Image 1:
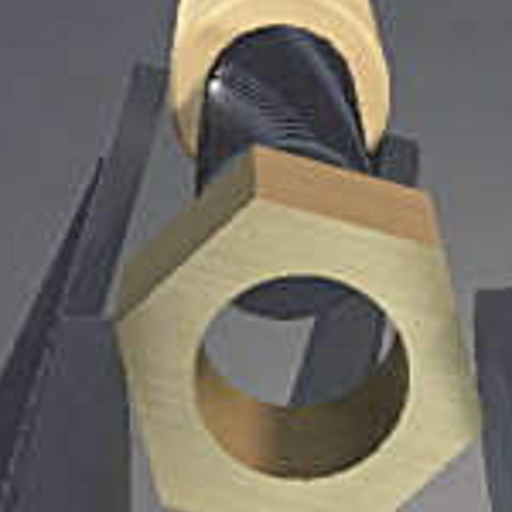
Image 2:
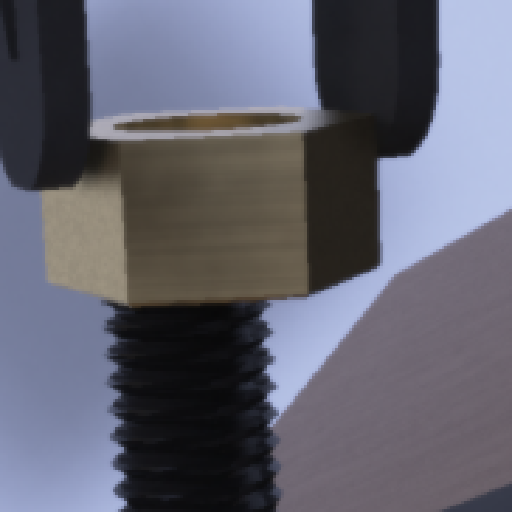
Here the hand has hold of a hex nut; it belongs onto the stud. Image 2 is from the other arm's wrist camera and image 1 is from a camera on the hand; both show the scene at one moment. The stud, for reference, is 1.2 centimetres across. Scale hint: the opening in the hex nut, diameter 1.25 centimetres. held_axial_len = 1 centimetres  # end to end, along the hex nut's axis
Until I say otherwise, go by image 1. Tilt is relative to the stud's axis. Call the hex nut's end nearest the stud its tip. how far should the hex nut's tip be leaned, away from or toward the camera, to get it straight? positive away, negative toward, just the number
+3°
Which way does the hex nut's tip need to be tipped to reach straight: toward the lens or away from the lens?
Away from the lens, by 3°.
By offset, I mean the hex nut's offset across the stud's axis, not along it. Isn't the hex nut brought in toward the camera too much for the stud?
No
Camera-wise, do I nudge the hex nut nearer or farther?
nearer
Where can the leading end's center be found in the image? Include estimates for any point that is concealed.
x=296, y=311
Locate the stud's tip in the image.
x=286, y=231
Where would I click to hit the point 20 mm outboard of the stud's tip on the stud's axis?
x=293, y=344
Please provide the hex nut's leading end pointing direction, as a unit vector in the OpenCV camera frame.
[-0.02, -0.16, 0.99]
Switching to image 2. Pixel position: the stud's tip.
x=184, y=279
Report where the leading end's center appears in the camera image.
x=214, y=276
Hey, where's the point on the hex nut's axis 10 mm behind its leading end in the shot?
x=207, y=125
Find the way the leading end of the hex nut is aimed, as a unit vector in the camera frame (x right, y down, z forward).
[0.05, 0.98, 0.19]
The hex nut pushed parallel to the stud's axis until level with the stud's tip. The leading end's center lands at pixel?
x=214, y=286
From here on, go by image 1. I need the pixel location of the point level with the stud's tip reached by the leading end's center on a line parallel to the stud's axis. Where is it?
x=296, y=307
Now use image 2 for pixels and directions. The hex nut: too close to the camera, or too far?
Too close
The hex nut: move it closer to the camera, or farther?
Farther
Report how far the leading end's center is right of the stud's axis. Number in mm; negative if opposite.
2
